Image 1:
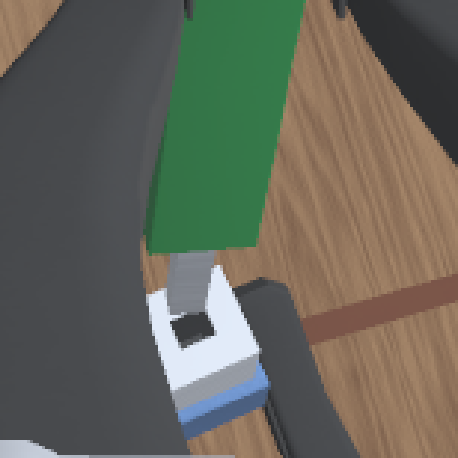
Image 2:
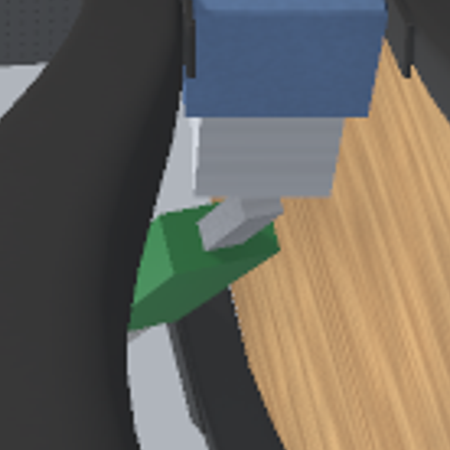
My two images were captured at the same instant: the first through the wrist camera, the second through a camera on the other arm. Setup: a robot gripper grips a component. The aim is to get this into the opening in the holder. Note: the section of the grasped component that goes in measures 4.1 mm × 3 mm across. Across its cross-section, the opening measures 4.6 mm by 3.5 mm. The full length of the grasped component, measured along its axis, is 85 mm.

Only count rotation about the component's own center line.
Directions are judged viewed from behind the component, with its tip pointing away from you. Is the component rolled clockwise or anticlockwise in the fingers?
Anticlockwise

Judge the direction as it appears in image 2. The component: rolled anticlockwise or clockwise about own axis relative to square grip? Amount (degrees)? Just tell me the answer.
Clockwise, 8 degrees
